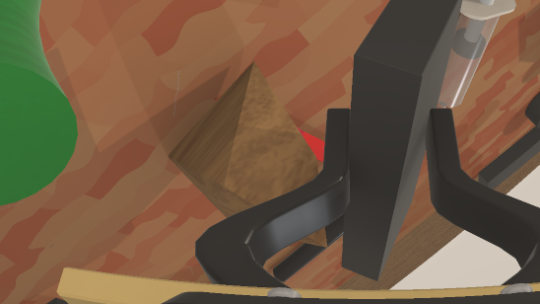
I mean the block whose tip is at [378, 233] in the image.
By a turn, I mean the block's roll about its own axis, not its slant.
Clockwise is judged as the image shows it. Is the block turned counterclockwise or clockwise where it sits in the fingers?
Clockwise
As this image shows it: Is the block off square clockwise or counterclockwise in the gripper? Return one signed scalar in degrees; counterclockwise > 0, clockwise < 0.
-22.4
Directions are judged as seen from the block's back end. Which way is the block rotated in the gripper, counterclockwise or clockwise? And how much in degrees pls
Clockwise, 22.4°
